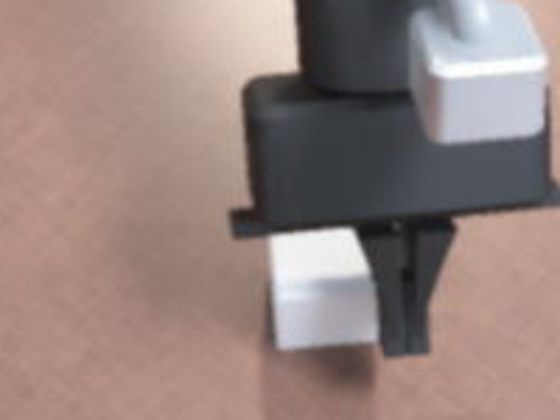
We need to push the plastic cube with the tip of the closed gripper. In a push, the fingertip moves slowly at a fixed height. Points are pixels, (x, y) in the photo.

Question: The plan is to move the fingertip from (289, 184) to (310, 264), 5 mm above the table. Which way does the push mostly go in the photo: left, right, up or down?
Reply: down

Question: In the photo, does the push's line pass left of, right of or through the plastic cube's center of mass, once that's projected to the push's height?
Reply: Through it

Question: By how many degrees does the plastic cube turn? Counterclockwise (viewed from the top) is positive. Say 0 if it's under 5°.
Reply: 0
